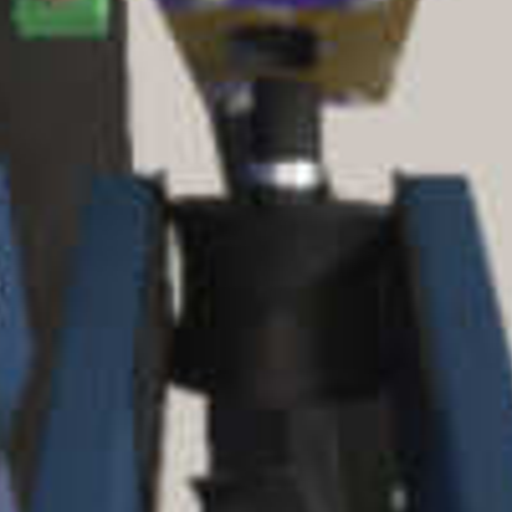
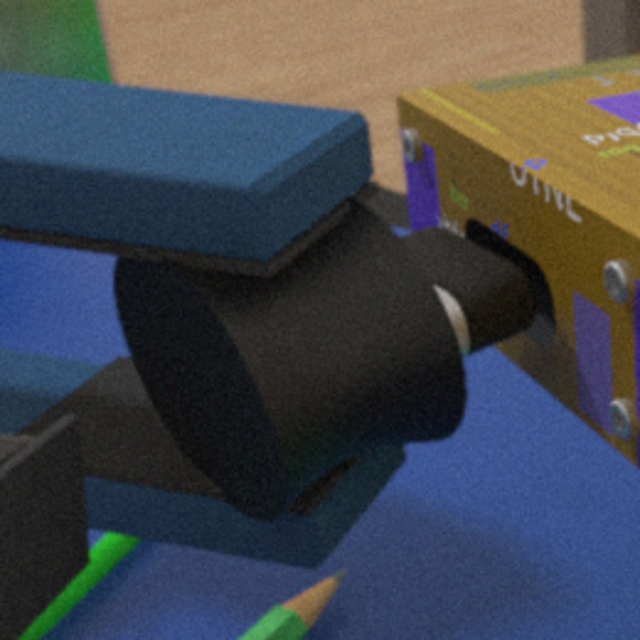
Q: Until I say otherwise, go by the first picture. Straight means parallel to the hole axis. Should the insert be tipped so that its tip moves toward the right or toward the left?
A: Its tip should move toward the left.
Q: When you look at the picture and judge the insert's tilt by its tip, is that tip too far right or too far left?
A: The tip is too far right.
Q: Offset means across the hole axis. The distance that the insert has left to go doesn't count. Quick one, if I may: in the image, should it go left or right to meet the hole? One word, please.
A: left
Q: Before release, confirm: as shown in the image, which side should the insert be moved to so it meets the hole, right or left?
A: Left
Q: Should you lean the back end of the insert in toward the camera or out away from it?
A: toward
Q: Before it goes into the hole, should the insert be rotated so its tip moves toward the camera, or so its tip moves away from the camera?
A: It should be rotated so its tip moves away from the camera.
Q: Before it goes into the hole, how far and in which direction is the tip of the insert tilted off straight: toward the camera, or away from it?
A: 10° toward the camera
